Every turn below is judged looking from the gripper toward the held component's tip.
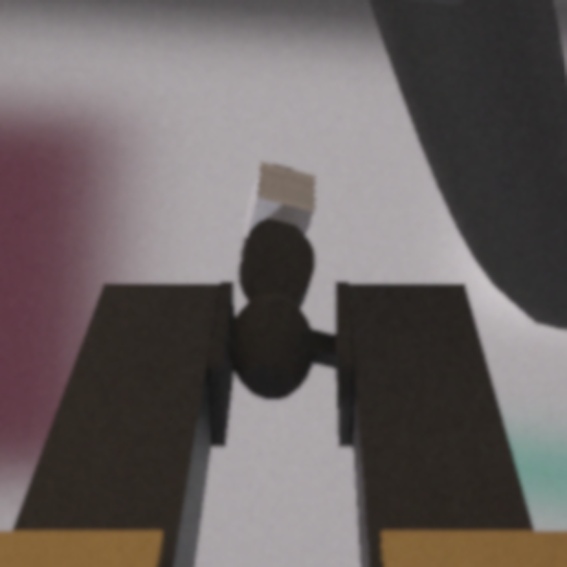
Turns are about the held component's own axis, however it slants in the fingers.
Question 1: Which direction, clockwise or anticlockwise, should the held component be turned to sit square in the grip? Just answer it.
Anticlockwise
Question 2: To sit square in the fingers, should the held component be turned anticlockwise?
Yes
